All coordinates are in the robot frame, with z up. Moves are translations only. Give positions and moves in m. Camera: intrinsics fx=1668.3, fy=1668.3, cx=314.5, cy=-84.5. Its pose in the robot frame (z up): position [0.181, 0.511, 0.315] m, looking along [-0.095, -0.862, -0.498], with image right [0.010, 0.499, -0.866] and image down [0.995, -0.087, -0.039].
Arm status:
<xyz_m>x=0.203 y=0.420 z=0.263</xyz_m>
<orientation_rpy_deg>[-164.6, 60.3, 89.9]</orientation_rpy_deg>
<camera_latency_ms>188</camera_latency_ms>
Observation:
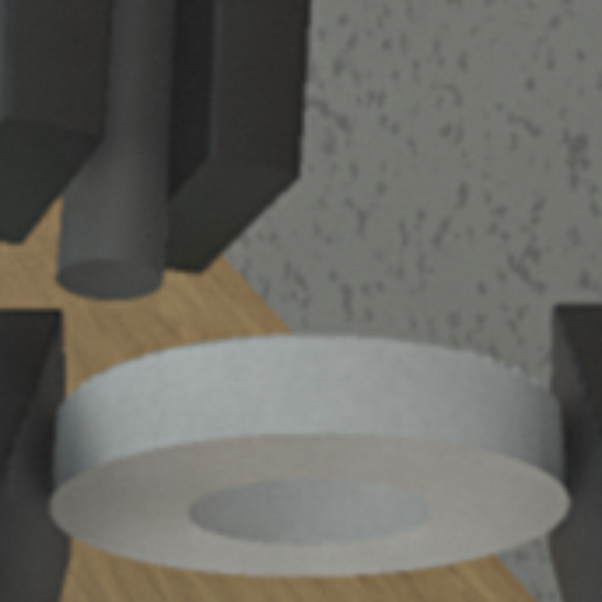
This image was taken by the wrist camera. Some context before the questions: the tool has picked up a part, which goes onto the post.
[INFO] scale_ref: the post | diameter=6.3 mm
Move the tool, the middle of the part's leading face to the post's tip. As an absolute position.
x=0.194 y=0.417 z=0.274
